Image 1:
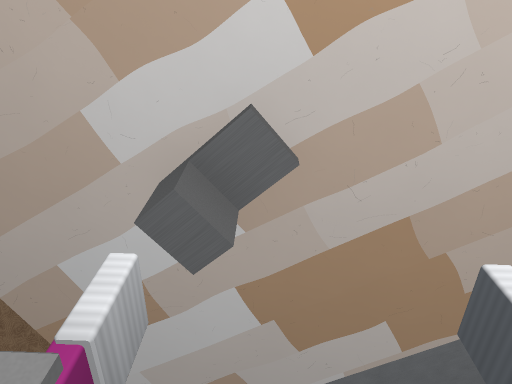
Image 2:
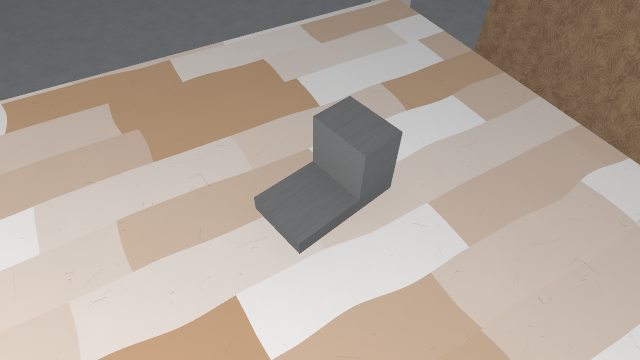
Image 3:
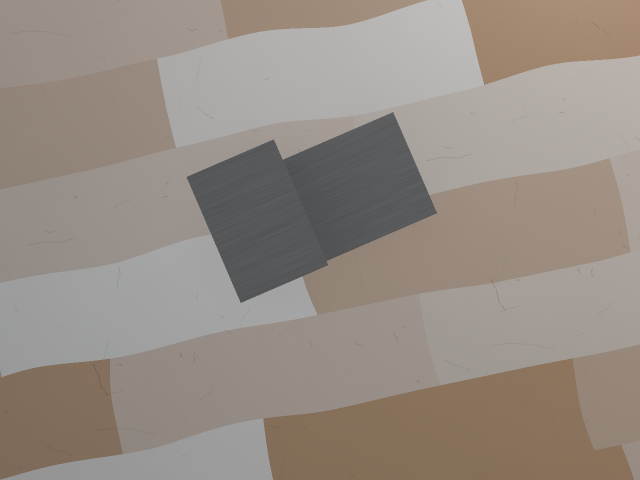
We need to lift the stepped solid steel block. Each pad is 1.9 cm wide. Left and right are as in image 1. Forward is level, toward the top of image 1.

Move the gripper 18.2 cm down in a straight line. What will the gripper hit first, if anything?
Nothing
